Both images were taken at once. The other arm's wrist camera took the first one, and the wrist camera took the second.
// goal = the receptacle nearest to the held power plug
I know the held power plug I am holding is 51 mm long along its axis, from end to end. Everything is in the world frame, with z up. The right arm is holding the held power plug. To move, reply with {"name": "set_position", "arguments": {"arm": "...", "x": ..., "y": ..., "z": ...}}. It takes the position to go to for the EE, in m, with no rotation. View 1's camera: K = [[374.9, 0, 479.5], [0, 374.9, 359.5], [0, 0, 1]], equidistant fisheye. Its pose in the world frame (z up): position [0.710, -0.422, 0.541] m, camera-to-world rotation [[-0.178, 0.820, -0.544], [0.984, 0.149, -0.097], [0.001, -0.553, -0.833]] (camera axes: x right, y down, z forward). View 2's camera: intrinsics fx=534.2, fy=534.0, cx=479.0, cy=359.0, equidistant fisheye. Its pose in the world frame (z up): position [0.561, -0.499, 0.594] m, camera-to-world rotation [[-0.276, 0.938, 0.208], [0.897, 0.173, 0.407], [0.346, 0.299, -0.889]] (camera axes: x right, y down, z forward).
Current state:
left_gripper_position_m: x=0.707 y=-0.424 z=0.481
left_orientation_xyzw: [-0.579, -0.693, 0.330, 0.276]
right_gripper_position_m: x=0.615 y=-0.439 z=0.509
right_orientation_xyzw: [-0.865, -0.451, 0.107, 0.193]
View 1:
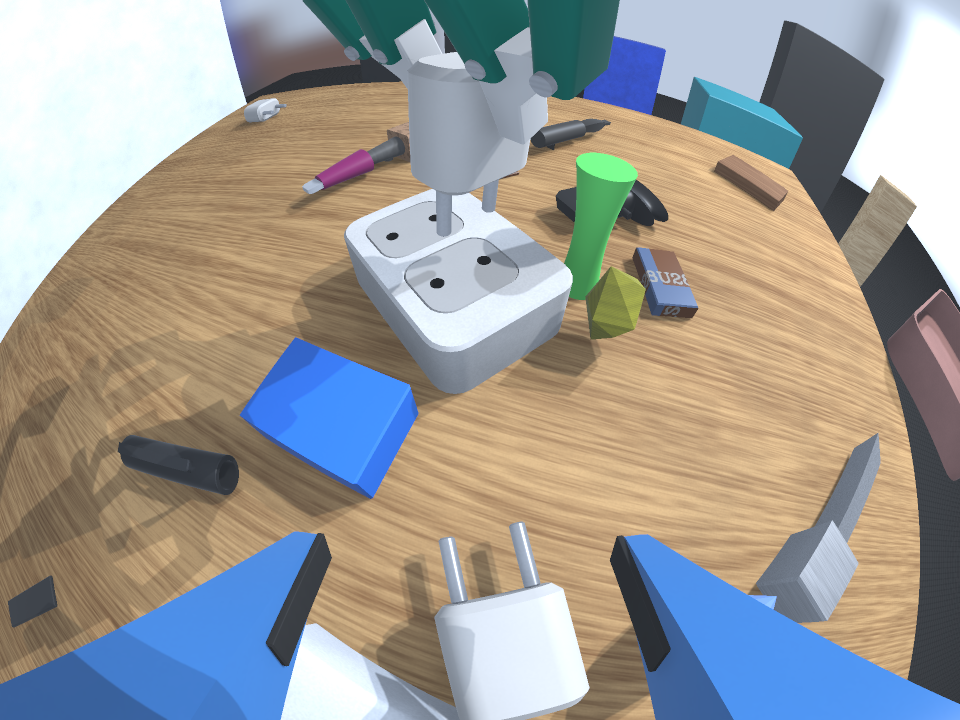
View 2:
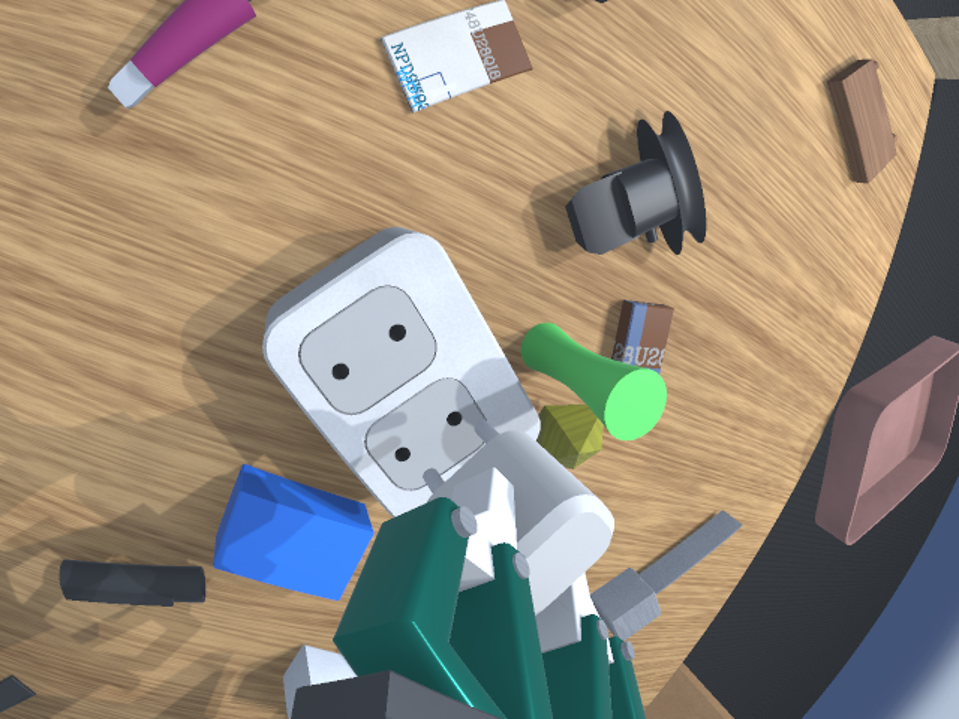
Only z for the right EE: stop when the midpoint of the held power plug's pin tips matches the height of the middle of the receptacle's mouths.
{"name": "set_position", "arguments": {"arm": "right", "x": 0.615, "y": -0.439, "z": 0.491}}
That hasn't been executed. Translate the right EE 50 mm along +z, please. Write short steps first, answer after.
Now at x=0.615 y=-0.439 z=0.509
Move by x=0.000 y=0.000 z=0.050
x: 0.615 + 0.000 = 0.615
y: -0.439 + 0.000 = -0.439
z: 0.509 + 0.050 = 0.559
So: {"name": "set_position", "arguments": {"arm": "right", "x": 0.615, "y": -0.439, "z": 0.559}}
